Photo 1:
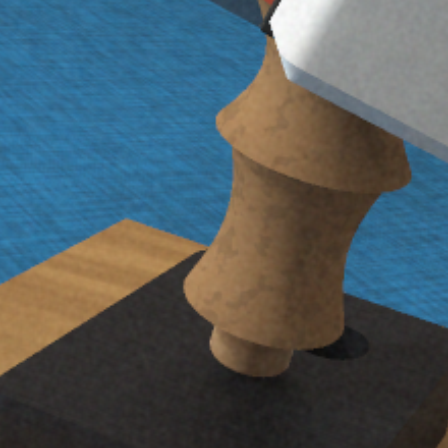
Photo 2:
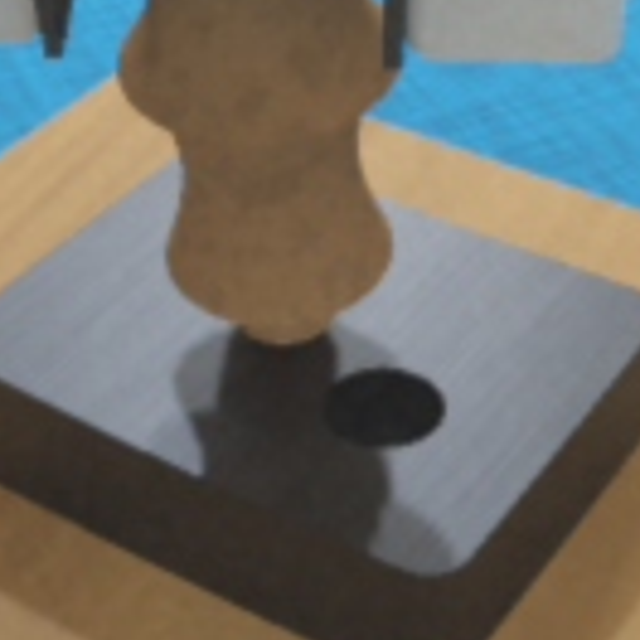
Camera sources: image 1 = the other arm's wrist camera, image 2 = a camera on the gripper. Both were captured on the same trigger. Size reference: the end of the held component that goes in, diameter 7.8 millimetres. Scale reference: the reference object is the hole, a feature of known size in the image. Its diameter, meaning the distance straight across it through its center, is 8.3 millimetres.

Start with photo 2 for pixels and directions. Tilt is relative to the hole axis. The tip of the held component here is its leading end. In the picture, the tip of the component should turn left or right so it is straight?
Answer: left
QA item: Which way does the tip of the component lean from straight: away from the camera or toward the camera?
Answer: The tip leans 6° away from the camera.
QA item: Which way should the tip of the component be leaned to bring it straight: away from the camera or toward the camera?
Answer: The tip should be leaned 6° toward the camera.
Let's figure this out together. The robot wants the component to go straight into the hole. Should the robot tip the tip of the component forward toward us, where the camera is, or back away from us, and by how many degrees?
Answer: Forward toward us, 6 degrees.
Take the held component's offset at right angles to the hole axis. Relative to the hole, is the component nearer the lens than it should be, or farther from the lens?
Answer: Farther
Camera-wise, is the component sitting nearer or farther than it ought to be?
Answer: farther
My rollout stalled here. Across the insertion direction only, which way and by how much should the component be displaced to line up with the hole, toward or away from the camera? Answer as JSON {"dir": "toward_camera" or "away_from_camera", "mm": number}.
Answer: {"dir": "toward_camera", "mm": 9}
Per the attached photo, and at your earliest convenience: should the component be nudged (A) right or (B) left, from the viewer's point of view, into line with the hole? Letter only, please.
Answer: A
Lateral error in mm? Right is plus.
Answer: -7 mm
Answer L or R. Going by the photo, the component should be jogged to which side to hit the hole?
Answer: R
